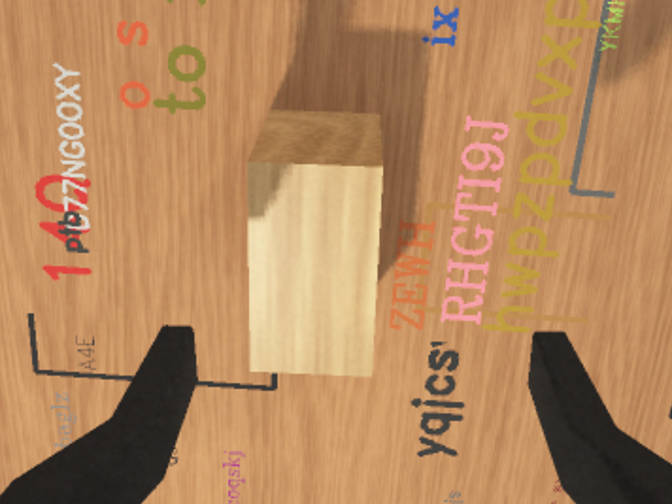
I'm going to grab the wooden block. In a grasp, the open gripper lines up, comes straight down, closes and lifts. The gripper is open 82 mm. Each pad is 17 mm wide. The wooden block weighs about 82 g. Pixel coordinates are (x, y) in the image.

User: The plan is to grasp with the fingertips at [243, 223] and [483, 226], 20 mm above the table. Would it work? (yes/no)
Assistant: yes
